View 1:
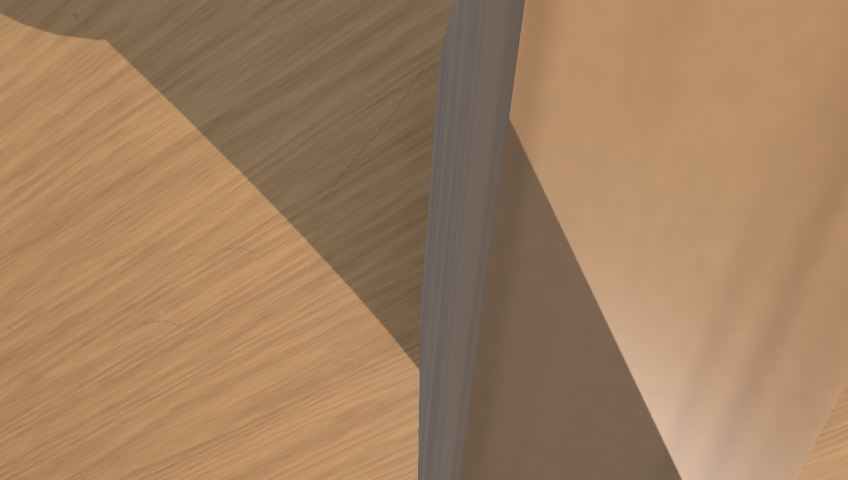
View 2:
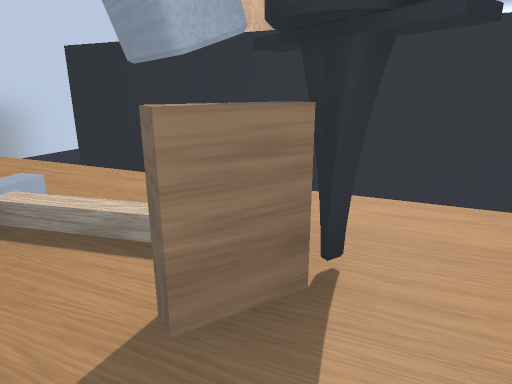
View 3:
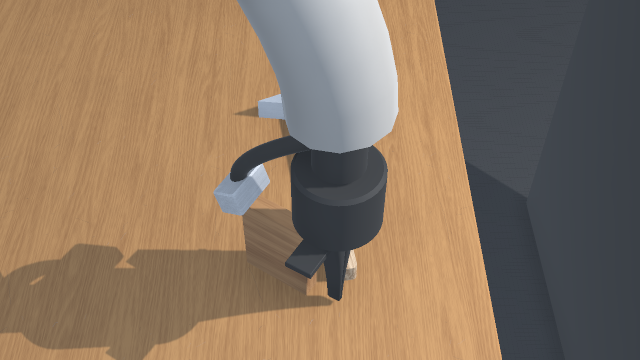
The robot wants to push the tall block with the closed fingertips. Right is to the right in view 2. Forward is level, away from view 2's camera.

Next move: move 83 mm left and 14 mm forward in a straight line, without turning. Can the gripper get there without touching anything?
No.
